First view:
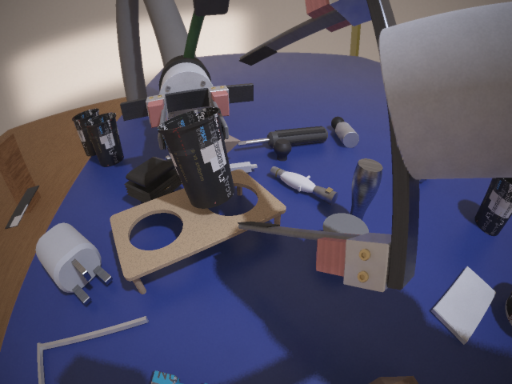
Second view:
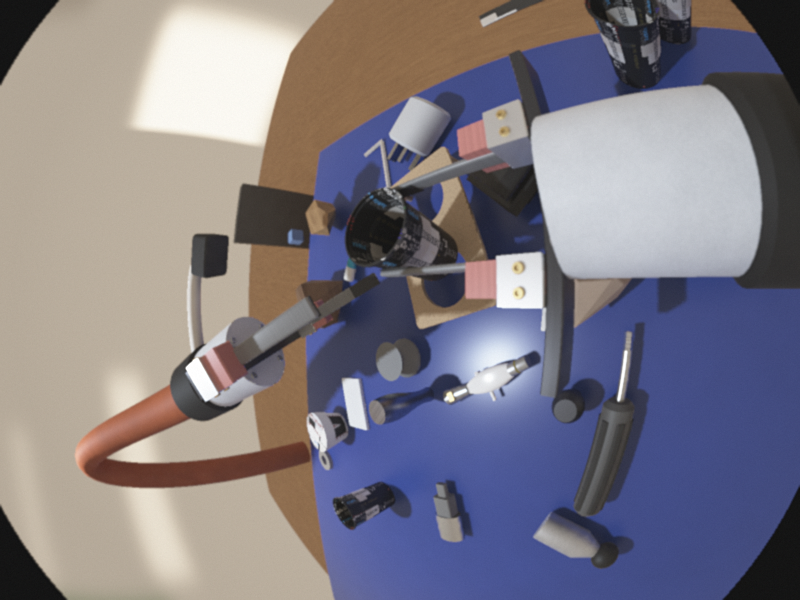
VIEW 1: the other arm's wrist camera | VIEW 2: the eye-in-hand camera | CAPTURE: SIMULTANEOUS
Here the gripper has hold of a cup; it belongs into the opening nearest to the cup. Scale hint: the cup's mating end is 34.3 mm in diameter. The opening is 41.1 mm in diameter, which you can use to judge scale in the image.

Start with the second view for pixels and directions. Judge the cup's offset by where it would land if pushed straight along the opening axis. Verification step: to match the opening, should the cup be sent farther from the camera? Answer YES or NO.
NO

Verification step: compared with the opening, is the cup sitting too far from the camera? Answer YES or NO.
YES

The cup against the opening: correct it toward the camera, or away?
toward the camera

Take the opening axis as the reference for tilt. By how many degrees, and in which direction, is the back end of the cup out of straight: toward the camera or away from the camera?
6°, toward the camera

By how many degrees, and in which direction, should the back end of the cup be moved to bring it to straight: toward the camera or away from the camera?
6°, away from the camera

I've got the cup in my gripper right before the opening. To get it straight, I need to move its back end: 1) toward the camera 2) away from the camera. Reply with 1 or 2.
2

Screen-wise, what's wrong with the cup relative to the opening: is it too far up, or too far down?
It's too far up on the screen.

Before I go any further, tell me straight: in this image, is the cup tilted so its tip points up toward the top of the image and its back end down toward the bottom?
No

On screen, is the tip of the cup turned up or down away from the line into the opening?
down

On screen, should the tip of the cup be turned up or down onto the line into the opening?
up
